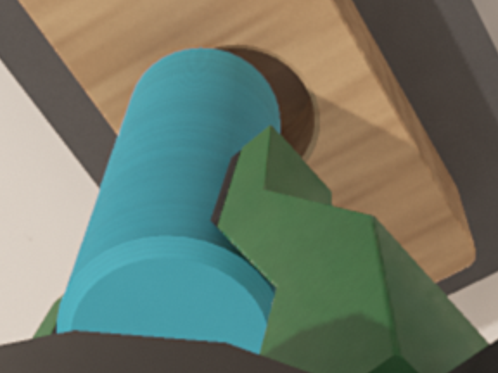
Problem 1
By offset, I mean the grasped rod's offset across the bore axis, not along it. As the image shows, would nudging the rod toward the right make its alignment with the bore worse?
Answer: No
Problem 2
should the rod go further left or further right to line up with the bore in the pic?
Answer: further right
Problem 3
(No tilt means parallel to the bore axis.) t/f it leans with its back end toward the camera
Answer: true
